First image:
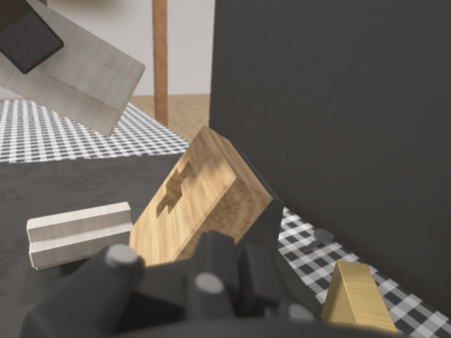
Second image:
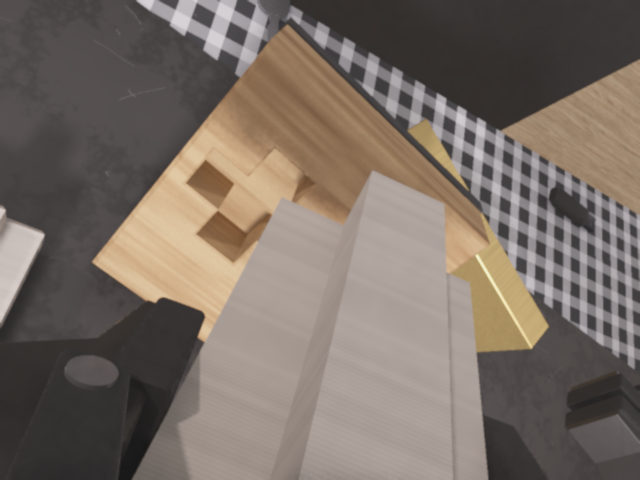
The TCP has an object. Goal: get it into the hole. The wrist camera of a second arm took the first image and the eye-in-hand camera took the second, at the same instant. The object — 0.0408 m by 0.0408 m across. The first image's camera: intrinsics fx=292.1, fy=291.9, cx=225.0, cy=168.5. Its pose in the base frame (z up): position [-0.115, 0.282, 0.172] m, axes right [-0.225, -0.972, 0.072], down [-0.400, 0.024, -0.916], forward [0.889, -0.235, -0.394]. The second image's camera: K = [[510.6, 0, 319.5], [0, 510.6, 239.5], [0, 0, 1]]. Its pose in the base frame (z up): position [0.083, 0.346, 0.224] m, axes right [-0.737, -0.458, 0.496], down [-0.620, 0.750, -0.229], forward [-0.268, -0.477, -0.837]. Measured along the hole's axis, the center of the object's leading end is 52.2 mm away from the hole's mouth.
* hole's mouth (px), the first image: [172, 189]
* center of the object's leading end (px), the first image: [127, 103]
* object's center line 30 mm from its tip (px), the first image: [69, 72]
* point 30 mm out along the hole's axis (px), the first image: [131, 168]
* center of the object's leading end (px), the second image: [362, 263]
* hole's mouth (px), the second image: [252, 211]
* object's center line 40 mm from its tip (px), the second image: [328, 425]
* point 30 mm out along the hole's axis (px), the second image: [225, 263]
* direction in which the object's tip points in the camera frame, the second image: [0.19, -0.54, 0.82]
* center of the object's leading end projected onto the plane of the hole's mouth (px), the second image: [371, 164]
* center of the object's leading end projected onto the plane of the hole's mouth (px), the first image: [208, 152]
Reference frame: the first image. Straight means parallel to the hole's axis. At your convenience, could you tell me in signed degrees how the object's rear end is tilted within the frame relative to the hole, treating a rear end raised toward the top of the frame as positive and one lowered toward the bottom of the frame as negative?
-3°
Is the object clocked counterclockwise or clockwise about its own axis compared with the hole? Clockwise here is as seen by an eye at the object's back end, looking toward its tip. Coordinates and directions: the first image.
counterclockwise
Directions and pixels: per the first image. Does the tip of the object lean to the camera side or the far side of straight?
It leans to the camera side, by 3°.
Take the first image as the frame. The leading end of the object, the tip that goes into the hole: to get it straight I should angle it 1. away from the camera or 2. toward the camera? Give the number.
1
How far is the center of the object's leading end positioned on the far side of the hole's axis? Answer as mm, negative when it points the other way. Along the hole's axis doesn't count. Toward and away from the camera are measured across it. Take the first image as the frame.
-26
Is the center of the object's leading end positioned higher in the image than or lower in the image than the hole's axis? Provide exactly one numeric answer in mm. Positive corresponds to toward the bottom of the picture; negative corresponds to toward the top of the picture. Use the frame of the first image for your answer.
-31
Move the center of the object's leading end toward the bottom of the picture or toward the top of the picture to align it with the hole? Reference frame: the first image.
down
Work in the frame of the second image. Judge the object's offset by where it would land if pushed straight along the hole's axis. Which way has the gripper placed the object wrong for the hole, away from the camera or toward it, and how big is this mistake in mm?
Toward the camera, 28 mm.
